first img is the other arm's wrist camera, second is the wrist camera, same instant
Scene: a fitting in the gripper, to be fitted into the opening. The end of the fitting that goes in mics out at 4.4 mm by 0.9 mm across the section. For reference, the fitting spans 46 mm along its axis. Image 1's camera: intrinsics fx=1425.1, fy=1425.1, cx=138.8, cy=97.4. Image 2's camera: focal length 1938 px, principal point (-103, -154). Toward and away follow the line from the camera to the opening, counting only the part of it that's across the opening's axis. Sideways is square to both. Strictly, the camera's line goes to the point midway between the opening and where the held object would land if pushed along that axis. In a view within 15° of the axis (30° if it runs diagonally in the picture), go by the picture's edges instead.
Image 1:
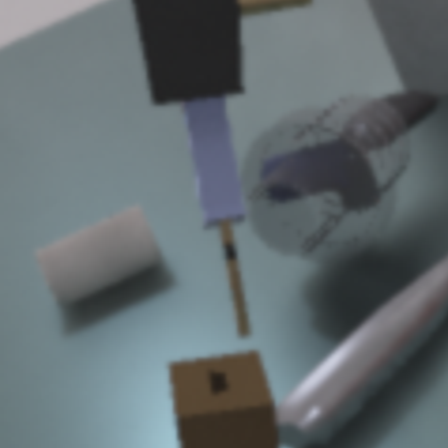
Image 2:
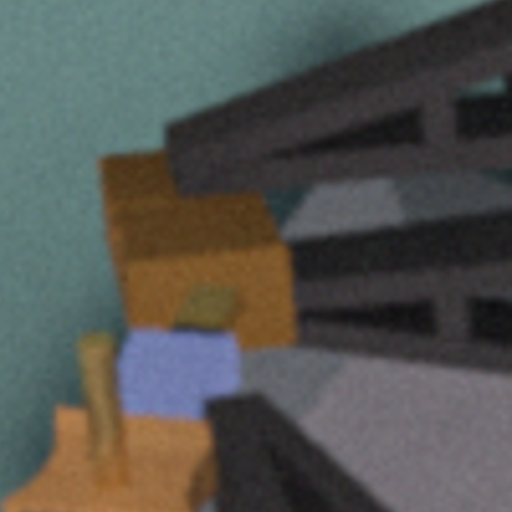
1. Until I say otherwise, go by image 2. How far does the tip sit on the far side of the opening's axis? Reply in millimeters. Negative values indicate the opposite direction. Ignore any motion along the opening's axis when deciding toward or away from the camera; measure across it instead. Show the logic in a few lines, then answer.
Image 2: tip at (216, 290), opening at (212, 304)
Image 1: tip at (245, 337), opening at (218, 381)
Let g be the gap along the axis, d the offset away from image 2's camera, and s the offset to the right in image 2
s ≈ 0.6 mm
In image 2 it looks -0.8 mm out along the axis: 0.43 g + 0.9 d = -0.8
In image 1 it looks 3.3 mm out along the axis: 0.93 g - 0.1 d - 0.36 s = 3.3
Solving: g = 3.5 mm, d = -2.6 mm
So: -2.6
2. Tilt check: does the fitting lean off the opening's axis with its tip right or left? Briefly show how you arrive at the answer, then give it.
Tip at (216, 290)
20 mm back along its center line: (147, 436)
If it were straight, that would be at (266, 424)
The difference has a component of 115.8 px left
At about 15.98 px/mm, that's 115.8 / 15.98 = 7.2 mm
Its rear end leans asin(7.2 / 20) = 21° that way, so its tip points right
So: Right
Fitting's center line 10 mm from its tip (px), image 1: (223, 217)
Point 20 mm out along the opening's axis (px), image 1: (187, 148)
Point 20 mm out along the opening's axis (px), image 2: (260, 436)
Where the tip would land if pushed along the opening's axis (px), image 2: (208, 270)
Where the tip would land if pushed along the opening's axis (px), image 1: (250, 377)
